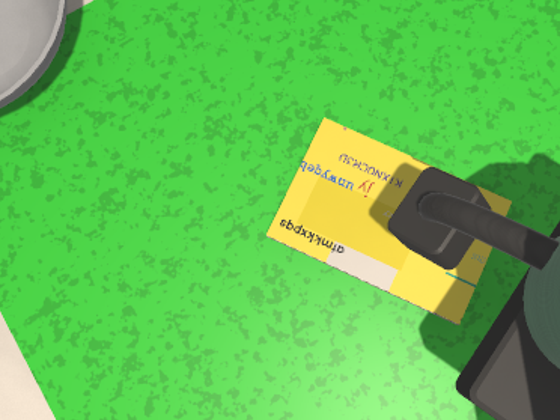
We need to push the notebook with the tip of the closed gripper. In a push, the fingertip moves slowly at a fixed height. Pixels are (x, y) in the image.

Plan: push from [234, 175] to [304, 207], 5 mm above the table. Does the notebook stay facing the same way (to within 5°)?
Yes.
